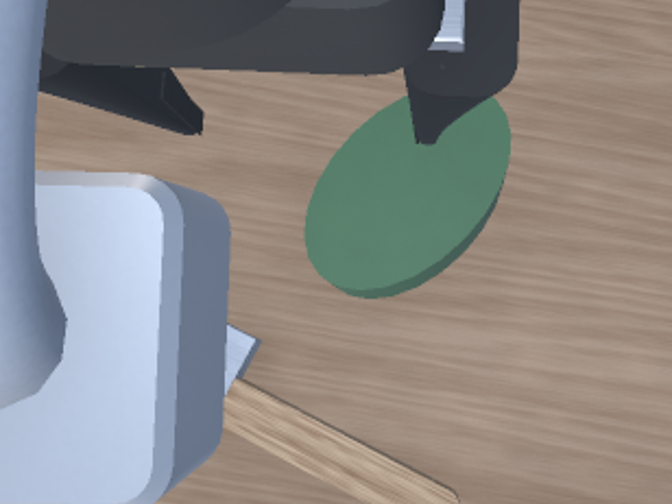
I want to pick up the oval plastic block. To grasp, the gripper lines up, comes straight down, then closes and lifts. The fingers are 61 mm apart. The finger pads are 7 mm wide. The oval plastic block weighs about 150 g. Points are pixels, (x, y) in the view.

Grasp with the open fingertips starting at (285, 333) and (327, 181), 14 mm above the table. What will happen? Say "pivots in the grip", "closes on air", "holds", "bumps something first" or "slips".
bumps something first
